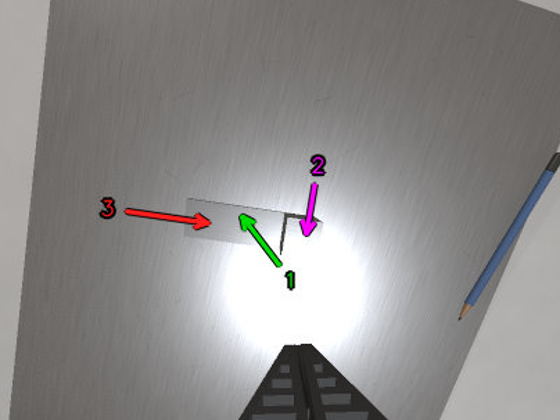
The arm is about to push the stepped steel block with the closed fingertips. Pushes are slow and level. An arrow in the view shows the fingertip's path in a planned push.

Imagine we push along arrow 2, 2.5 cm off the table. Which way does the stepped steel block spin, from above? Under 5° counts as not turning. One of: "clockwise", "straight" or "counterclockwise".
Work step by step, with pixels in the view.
The push goes from (314, 185) to (306, 233).
In the view, it goes mostly down.
The center of mass is at (273, 231).
The push's line passes right of the center of mass.
Pushing down, right of the center of mass, turns it clockwise.
Answer: clockwise
